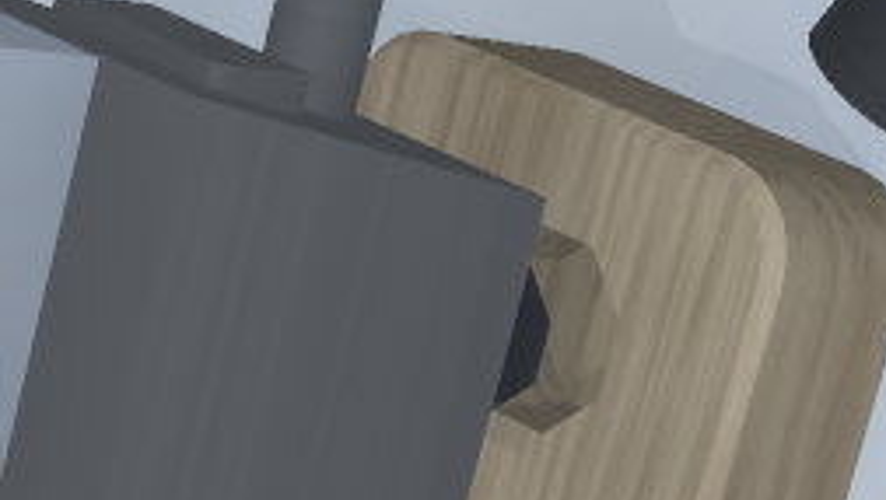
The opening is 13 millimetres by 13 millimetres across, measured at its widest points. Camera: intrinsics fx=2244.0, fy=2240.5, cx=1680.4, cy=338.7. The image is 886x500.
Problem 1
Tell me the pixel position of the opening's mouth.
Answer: (537, 327)
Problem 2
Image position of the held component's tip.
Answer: (488, 326)
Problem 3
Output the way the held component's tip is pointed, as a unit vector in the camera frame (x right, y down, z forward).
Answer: [0.36, -0.01, 0.93]
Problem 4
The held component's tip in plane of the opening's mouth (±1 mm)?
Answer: no
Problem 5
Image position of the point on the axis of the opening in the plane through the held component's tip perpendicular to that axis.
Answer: (488, 327)
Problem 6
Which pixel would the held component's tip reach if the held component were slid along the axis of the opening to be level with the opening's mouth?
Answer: (536, 326)
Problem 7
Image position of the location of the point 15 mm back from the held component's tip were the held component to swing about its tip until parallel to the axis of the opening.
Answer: (267, 325)
